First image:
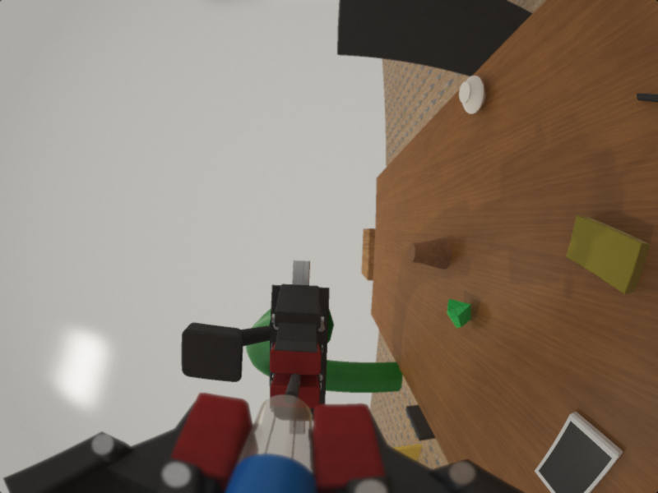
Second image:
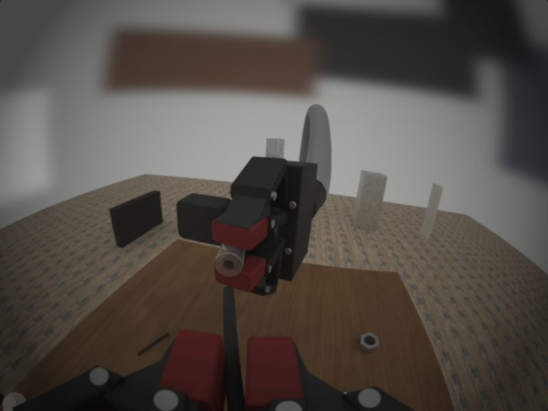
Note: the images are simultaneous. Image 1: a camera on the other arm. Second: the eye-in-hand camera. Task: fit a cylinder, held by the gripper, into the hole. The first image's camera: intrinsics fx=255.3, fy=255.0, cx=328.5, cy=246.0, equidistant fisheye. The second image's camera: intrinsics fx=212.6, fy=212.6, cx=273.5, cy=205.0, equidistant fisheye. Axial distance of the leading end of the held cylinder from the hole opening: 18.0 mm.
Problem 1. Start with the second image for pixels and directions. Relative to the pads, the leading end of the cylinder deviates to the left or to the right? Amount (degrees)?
Left, 8°
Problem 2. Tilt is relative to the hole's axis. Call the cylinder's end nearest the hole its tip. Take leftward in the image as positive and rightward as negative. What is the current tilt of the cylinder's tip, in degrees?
8°
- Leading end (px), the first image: (291, 397)
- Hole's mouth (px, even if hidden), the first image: (285, 416)
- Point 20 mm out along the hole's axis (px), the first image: (290, 388)
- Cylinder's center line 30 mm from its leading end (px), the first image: (295, 379)
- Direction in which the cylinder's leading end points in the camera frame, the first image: [0.08, -0.31, -0.95]
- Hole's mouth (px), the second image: (228, 265)
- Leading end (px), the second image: (228, 290)
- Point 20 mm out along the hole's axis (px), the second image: (221, 292)
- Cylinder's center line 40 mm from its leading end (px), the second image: (233, 382)
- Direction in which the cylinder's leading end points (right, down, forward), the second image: [-0.19, -0.27, 0.94]
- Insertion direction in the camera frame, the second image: [-0.06, -0.26, 0.96]
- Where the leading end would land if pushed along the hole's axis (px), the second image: (233, 266)
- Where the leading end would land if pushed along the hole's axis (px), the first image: (287, 424)
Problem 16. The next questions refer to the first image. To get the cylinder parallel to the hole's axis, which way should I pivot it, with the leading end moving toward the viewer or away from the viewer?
Away
